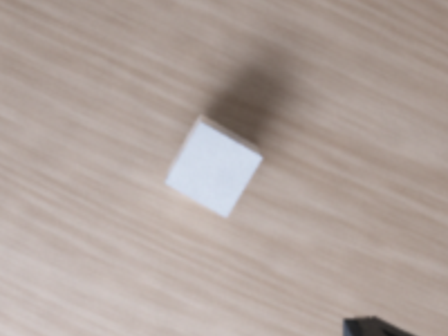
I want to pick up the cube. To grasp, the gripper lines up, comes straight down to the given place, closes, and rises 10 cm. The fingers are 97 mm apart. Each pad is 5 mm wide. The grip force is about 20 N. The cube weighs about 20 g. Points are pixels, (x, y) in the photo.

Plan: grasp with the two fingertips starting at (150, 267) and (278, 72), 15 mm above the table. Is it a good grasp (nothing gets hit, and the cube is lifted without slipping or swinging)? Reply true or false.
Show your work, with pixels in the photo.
Way in: clear.
The fingers overlap it by 12 mm from their tips.
Width at the pads: 27 mm
Once gripped, the pads press on it head-on.
Weight: about 20 g
Center of mass: (213, 164), 2 mm horizontally from the middle of where it's gripped
The pads can hold that.
Answer: true
